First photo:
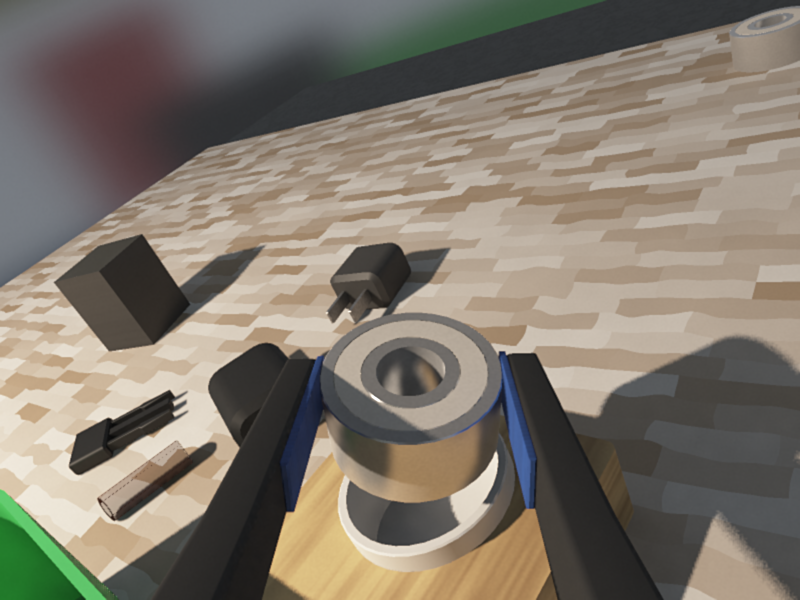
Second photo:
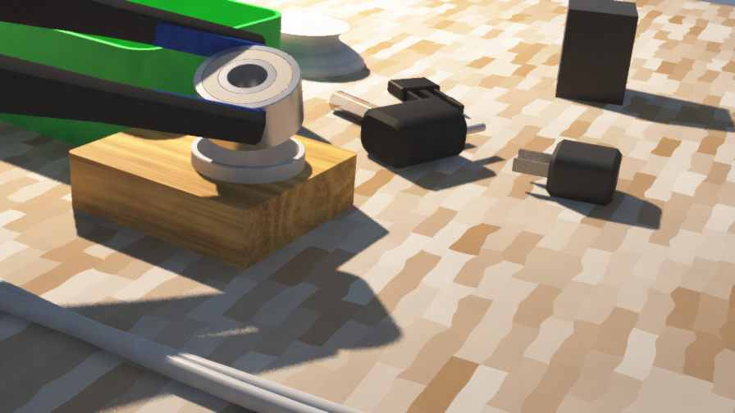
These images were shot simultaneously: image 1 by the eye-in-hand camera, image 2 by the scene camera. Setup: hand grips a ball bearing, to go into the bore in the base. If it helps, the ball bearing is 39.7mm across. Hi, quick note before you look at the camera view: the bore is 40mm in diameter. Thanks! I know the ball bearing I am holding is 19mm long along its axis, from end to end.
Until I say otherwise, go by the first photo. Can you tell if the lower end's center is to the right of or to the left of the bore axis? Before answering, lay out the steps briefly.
Lower end at [413, 428], bore at [419, 474]
Gap along the axis ≈ 13.7 mm
Pushed straight in, it lands at [434, 467]
Its miss has a component of 16.1 px to the right
Scale that way ≈ 4.07 px/mm
Offset = 16.1 / 4.07 = 4.0 mm
Answer: right

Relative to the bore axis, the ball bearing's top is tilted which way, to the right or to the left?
right

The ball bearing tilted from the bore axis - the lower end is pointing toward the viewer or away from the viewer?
away
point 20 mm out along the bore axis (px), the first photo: [388, 417]
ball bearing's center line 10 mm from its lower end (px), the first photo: [412, 400]
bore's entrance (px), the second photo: [248, 147]
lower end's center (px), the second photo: [252, 117]
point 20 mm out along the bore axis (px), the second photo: [249, 98]
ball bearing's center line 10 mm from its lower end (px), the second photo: [249, 96]
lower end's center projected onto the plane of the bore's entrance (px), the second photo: [251, 150]
